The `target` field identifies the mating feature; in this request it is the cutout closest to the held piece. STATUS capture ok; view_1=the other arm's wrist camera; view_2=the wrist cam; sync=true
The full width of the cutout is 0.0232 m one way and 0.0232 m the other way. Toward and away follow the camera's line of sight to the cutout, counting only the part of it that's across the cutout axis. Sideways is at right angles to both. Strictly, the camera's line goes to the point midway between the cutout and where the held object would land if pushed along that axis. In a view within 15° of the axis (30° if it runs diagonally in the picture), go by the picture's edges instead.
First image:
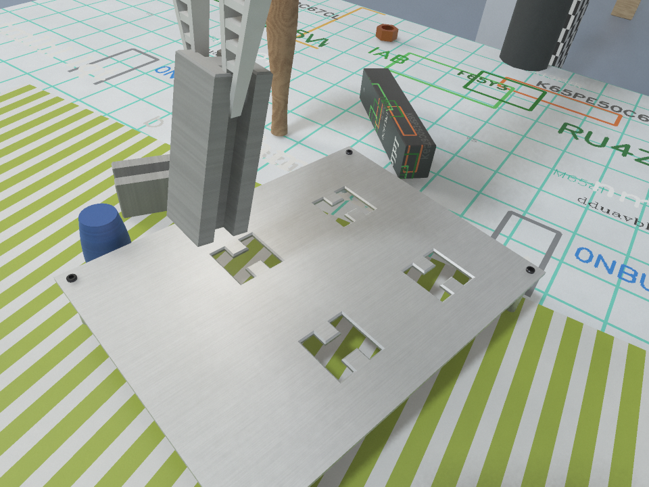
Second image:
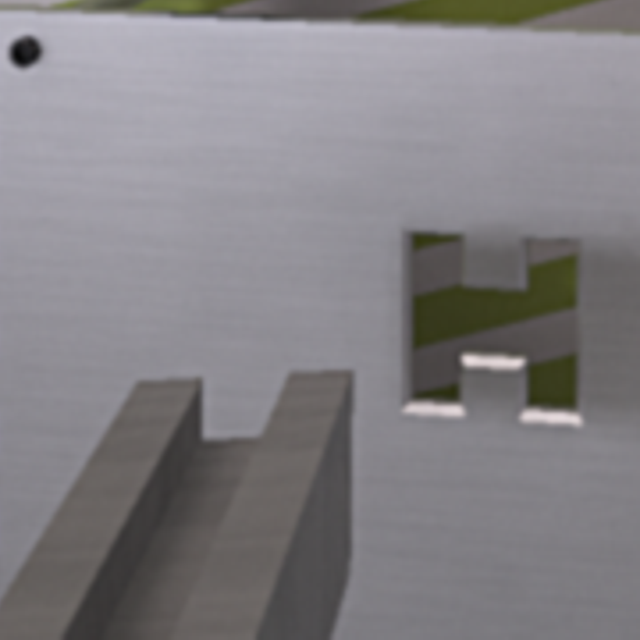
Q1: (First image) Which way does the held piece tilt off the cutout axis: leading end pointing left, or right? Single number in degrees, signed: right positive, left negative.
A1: -9
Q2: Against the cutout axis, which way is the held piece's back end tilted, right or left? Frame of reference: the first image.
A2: right
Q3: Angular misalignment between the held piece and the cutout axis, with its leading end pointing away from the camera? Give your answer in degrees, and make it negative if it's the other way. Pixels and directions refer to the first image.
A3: -6
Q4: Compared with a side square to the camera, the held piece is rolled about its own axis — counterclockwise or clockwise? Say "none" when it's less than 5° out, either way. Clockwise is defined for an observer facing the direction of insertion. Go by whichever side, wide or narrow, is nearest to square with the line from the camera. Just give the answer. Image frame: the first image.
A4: counterclockwise
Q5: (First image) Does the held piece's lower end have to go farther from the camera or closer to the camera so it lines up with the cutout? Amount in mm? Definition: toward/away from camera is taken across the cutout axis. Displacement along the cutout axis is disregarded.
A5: 9.2 mm farther
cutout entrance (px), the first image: (247, 257)
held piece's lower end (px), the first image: (207, 225)
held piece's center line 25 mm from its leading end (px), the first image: (213, 171)
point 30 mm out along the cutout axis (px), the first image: (245, 206)
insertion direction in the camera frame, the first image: [-0.09, 0.73, 0.68]
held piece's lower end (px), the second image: (247, 472)
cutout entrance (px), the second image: (491, 326)
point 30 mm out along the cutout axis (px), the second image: (402, 500)
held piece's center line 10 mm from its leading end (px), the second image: (215, 544)
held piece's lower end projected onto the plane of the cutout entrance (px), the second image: (358, 313)
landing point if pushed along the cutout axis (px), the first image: (212, 274)
